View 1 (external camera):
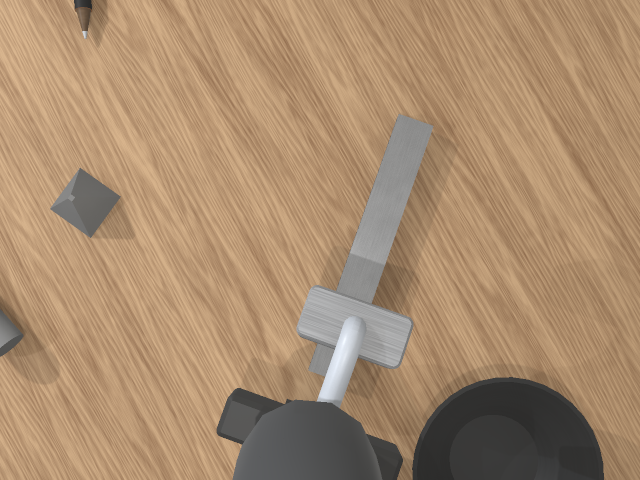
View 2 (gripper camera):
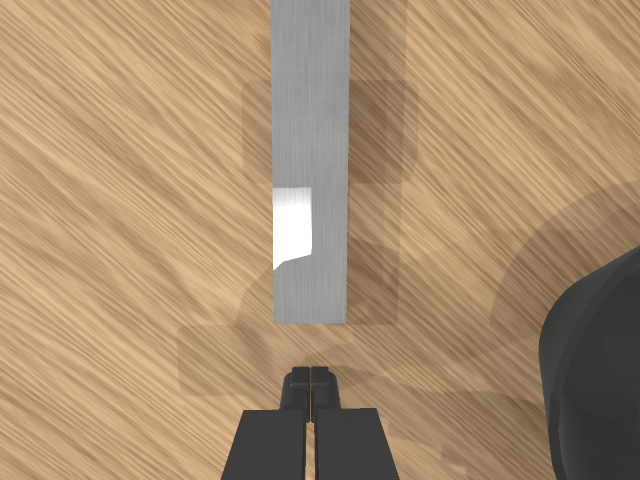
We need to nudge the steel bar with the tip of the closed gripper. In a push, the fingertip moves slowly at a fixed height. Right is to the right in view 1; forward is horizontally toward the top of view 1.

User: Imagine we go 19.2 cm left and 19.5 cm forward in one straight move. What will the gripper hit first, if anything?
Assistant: The pyramid
